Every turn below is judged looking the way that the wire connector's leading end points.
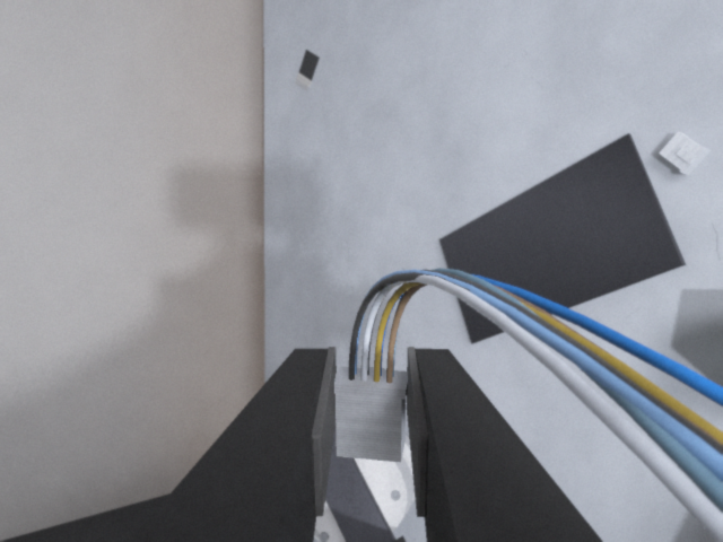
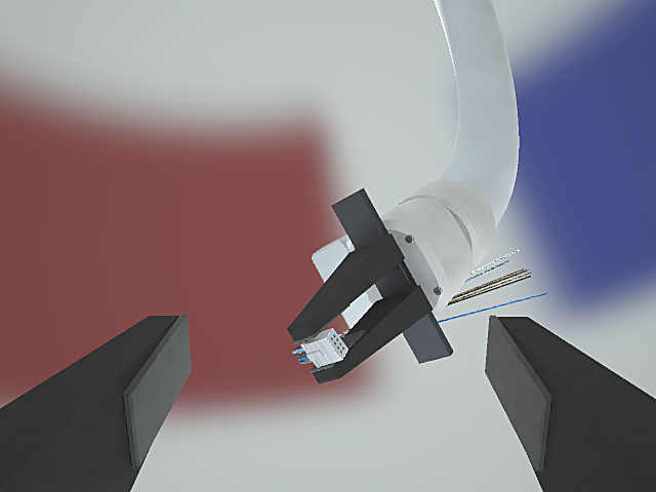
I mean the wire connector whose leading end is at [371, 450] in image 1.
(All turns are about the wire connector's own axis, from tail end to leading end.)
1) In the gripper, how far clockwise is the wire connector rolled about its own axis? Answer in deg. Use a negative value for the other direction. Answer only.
9

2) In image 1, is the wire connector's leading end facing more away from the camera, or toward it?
Away
